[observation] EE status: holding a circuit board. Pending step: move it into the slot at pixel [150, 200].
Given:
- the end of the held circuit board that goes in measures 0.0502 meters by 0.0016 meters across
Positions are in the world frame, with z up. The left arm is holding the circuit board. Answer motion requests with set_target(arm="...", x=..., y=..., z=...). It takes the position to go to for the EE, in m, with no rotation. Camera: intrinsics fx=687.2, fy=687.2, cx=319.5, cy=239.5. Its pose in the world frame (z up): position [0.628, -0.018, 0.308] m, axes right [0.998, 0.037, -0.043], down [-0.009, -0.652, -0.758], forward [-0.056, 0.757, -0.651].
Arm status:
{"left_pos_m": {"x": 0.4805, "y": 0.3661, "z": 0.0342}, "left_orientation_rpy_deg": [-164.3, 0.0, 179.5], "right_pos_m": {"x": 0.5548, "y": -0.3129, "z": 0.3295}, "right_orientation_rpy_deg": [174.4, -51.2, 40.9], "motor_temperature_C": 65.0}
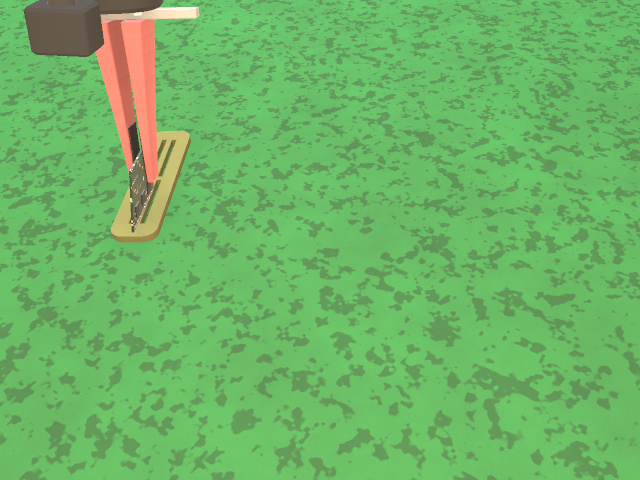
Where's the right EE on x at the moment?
0.5548 m

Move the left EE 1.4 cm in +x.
set_target(arm="left", x=0.4945, y=0.3661, z=0.0342)
